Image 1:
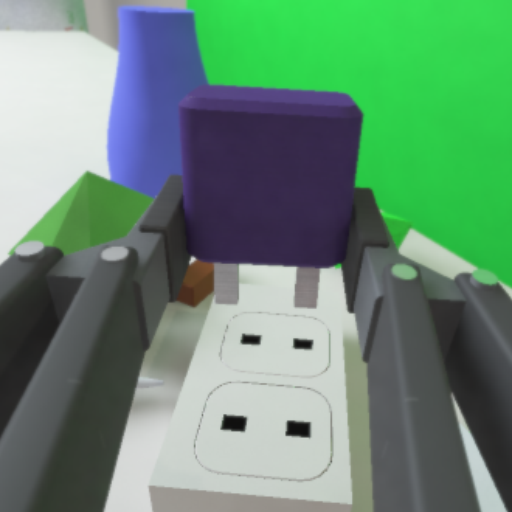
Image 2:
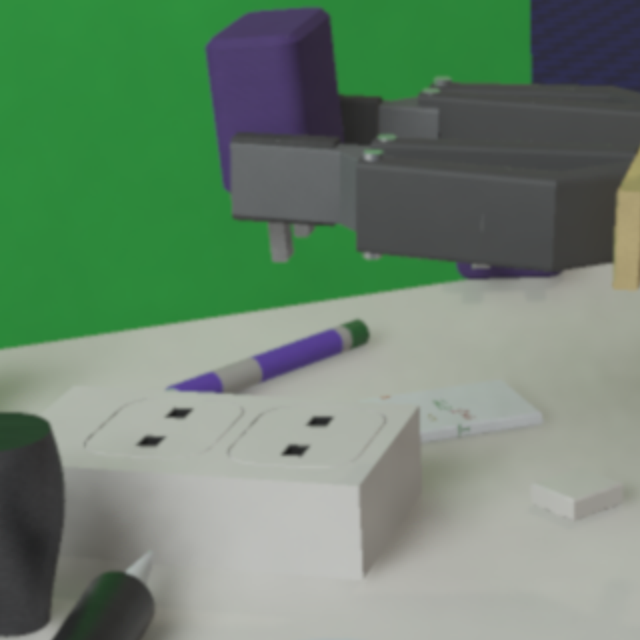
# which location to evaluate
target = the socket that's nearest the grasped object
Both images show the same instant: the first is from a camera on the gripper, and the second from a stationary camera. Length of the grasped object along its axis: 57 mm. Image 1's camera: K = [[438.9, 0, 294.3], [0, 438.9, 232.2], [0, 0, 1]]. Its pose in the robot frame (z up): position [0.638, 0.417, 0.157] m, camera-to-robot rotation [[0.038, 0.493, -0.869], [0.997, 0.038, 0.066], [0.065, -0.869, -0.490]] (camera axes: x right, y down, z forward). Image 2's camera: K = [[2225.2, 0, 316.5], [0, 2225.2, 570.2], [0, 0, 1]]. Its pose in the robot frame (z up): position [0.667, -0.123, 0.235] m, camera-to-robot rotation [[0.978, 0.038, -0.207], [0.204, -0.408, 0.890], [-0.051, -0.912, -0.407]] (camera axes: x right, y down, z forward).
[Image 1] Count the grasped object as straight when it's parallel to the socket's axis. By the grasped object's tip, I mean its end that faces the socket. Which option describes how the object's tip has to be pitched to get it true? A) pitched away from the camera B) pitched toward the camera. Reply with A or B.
A
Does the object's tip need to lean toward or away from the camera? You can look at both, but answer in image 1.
It needs to lean away from the camera.
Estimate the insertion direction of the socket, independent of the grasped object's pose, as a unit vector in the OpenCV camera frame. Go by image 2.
[0.05, 0.91, 0.41]
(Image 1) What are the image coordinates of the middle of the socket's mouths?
x=266, y=426
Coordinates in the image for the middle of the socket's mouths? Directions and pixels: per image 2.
x=307, y=435
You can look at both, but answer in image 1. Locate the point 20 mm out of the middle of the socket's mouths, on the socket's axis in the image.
x=268, y=384
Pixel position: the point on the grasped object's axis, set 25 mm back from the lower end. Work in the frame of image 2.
x=283, y=150
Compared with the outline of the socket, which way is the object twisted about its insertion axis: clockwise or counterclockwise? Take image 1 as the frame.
It's twisted counterclockwise.
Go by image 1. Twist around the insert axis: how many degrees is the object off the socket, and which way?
3°, counterclockwise
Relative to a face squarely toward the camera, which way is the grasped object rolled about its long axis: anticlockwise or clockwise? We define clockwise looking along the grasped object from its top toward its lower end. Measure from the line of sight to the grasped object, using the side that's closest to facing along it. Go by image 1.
clockwise
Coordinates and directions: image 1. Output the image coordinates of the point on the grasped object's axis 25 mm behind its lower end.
x=269, y=222
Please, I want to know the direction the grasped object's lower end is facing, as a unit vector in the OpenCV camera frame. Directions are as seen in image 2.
[0.11, 0.91, 0.40]
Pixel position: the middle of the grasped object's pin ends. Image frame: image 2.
x=294, y=246
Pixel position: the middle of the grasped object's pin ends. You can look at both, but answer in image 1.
x=266, y=303
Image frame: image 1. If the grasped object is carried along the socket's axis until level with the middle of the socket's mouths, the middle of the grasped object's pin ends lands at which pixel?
x=261, y=425
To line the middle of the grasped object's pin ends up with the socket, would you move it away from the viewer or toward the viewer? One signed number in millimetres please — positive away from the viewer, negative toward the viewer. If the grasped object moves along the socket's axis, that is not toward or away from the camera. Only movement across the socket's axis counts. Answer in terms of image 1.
-0.3
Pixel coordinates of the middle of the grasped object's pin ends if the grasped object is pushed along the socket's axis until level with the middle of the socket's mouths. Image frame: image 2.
x=305, y=437
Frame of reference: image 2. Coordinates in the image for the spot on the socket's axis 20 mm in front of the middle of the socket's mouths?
x=303, y=364
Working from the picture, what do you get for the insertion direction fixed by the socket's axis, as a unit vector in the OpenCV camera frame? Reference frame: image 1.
[-0.07, 0.87, 0.49]
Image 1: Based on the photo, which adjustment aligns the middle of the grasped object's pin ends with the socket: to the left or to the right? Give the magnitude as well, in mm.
1.8 mm right
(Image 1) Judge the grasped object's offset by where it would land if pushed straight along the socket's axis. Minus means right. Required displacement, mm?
-1.8 mm
